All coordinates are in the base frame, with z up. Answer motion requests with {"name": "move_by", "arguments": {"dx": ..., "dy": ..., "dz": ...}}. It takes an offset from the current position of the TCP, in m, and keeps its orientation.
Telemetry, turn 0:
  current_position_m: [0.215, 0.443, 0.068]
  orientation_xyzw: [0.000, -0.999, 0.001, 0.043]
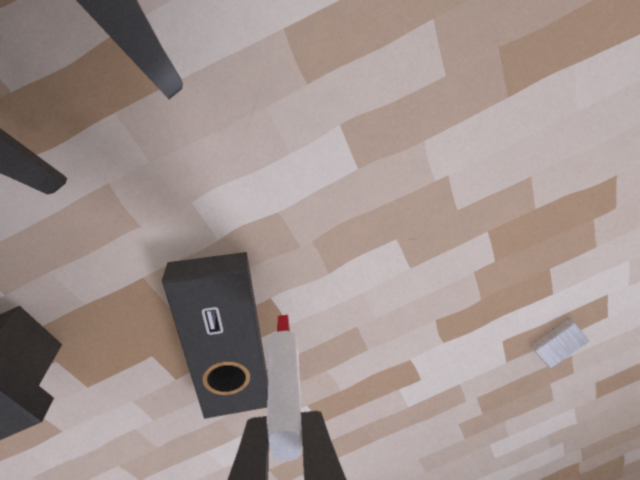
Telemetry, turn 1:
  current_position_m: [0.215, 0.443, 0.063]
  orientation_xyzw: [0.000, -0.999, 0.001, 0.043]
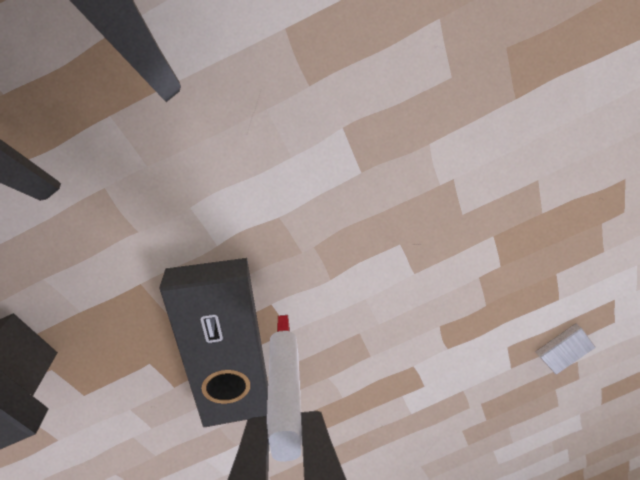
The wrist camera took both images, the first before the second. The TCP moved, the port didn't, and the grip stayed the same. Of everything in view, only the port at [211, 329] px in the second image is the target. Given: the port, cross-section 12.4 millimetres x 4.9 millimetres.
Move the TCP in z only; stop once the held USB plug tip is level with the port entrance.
{"name": "move_by", "arguments": {"dx": 0.000, "dy": 0.000, "dz": -0.005}}

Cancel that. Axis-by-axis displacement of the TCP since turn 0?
[0.000, 0.000, -0.005]

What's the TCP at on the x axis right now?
0.215

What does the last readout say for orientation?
[0.000, -0.999, 0.001, 0.043]
